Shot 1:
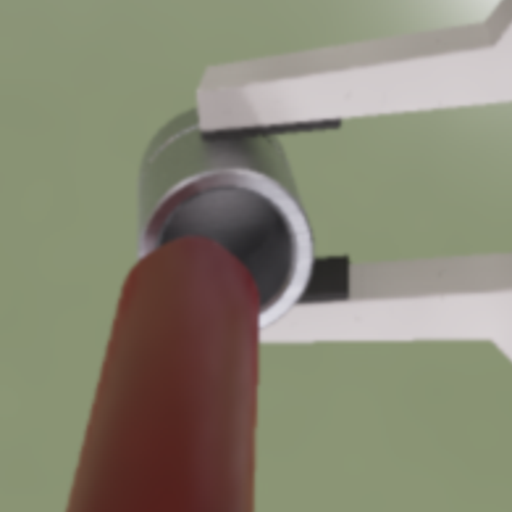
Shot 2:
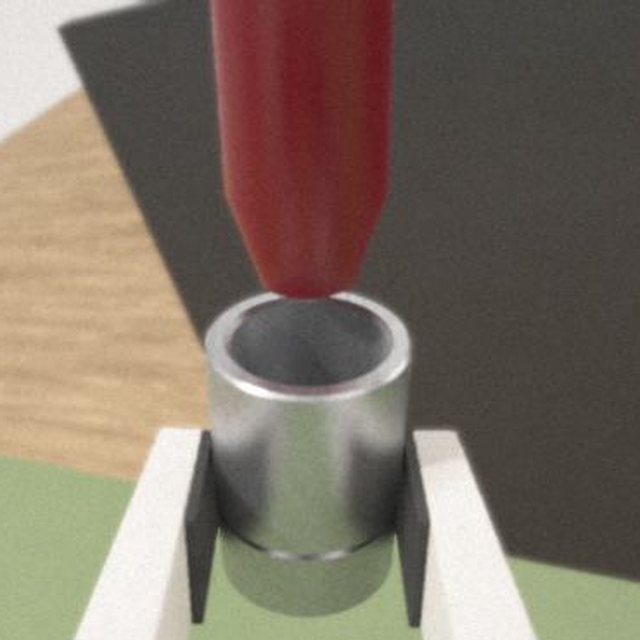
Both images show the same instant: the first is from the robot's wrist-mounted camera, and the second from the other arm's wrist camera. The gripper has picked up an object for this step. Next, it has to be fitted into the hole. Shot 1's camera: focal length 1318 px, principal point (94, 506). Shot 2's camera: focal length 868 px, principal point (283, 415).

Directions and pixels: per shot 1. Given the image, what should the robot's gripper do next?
Swing the object's back end 5.4 degrees to the right, pivoting on its tip. Shift the object 4.2 mm to the right. Then guide it straight in.
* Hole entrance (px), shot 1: (225, 257)
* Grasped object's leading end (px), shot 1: (193, 274)
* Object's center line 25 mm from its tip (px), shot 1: (181, 366)
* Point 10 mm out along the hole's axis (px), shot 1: (230, 286)
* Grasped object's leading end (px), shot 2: (308, 279)
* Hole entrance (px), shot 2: (308, 337)
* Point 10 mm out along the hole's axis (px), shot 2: (309, 252)
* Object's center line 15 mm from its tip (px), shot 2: (305, 138)
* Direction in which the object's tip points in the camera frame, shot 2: [0.04, 0.85, 0.53]
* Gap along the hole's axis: 4.7 mm
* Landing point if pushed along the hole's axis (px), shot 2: (308, 317)
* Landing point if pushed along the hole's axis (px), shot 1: (192, 261)
